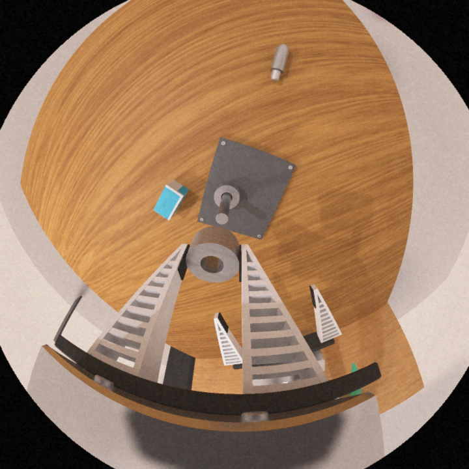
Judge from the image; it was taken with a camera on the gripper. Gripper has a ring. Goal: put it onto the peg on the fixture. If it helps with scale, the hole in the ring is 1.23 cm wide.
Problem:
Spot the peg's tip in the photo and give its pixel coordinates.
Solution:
x=221, y=218
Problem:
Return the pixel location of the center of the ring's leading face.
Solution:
x=215, y=246
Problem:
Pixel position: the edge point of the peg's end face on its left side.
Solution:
x=215, y=217
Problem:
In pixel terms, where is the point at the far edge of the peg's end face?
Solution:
x=220, y=224
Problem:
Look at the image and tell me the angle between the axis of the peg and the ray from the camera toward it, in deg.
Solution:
27°
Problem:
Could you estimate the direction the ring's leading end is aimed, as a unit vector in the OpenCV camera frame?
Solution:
[0.00, -0.56, 0.83]
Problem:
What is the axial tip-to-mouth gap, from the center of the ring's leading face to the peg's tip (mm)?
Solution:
40 mm
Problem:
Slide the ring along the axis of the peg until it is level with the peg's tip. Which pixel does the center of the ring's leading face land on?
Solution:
x=221, y=216
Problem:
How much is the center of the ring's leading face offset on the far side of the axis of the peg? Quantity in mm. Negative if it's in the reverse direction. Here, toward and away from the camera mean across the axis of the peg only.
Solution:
-2
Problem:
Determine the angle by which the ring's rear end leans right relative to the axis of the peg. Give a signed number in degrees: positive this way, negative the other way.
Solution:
0
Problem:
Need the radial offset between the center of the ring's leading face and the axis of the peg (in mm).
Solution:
2 mm
